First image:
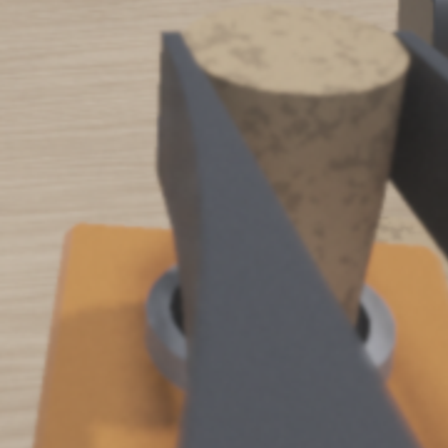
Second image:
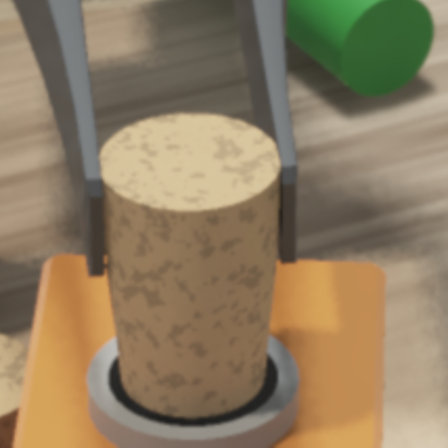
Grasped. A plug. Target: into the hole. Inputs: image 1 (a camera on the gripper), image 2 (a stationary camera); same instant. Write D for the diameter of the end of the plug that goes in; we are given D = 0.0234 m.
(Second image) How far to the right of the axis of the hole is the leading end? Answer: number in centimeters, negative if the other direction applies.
0.00
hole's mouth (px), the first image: (269, 313)
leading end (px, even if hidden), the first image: (269, 311)
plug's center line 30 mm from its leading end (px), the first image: (289, 87)
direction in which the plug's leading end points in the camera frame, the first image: [0.01, 0.93, 0.37]
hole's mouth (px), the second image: (193, 376)
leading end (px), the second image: (193, 375)
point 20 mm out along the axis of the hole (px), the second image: (192, 256)
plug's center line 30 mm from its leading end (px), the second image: (190, 193)
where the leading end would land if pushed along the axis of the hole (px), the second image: (193, 376)
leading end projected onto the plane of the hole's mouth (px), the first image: (269, 313)
